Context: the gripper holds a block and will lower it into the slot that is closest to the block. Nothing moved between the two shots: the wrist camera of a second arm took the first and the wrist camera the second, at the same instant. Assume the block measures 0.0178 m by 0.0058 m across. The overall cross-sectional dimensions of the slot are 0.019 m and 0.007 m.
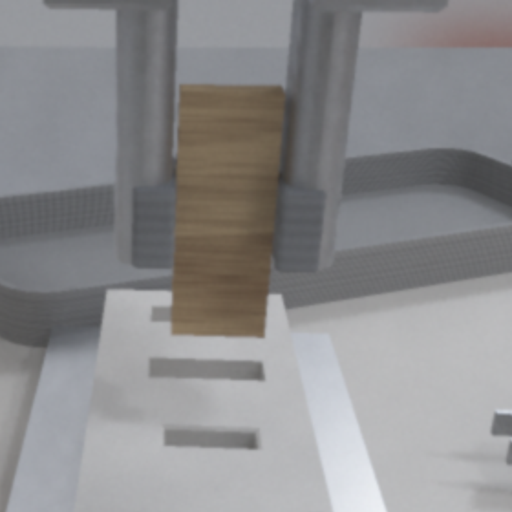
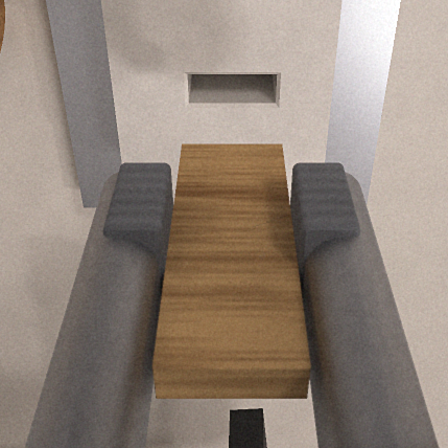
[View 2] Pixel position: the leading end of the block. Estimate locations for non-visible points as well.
[232, 157]
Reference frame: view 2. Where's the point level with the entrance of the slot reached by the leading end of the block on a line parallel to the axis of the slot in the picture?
[231, 92]
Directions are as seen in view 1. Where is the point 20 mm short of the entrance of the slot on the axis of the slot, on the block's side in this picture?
[215, 349]
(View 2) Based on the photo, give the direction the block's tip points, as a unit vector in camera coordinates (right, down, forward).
[0.00, -0.56, 0.83]
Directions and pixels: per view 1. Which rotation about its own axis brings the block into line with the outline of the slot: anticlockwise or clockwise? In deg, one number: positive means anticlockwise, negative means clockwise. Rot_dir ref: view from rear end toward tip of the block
0
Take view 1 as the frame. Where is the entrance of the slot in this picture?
[210, 436]
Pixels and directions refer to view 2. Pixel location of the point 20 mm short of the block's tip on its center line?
[231, 231]
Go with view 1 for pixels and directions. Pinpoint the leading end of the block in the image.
[216, 330]
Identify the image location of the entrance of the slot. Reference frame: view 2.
[232, 90]
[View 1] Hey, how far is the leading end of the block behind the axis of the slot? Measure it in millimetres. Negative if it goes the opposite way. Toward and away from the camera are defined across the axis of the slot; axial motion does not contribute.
-0.5
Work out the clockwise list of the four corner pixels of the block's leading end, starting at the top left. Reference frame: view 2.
[181, 143], [282, 143], [280, 170], [183, 170]
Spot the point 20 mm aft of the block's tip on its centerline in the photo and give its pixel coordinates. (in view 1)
[222, 232]
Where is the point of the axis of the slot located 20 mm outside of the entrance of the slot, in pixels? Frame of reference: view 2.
[232, 141]
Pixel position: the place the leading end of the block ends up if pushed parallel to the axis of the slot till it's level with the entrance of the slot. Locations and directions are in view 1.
[210, 438]
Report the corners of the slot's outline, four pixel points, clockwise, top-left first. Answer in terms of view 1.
[164, 426], [255, 429], [258, 447], [163, 444]
